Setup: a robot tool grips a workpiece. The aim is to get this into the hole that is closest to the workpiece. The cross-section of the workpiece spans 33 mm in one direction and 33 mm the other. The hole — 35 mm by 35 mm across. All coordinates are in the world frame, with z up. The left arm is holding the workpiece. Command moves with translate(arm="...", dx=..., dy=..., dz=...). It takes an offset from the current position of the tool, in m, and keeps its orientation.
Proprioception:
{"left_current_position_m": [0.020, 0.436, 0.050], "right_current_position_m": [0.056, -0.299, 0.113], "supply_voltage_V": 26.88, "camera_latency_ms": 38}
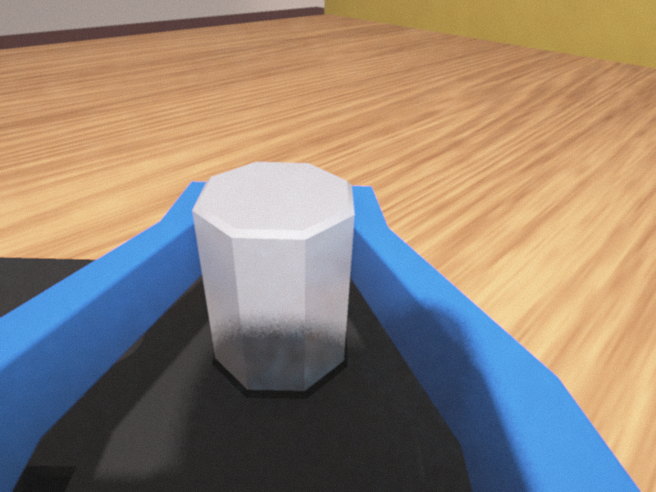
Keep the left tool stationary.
translate(arm="left", dx=0.000, dy=0.000, dz=0.000)
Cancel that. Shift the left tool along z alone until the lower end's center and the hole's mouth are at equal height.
translate(arm="left", dx=0.000, dy=0.000, dz=0.000)
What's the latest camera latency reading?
38 ms
